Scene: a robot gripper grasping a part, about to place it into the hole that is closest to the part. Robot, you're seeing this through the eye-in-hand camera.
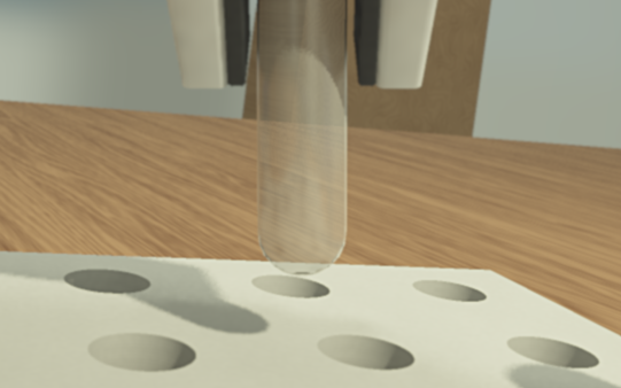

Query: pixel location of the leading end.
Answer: (302, 274)

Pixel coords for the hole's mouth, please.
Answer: (365, 351)

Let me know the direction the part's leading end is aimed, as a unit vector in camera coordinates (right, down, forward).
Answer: [0.00, 1.00, 0.06]

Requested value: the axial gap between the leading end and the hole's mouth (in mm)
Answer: 8.6

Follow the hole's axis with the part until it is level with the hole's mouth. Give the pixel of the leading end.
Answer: (292, 347)

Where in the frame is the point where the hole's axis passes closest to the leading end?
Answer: (375, 279)

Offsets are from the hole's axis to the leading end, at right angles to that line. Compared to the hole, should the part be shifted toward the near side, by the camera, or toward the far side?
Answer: Toward the far side, 2.5 mm.

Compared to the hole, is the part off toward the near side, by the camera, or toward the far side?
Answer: Toward the near side, 2.5 mm.

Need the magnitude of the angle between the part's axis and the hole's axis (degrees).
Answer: 7
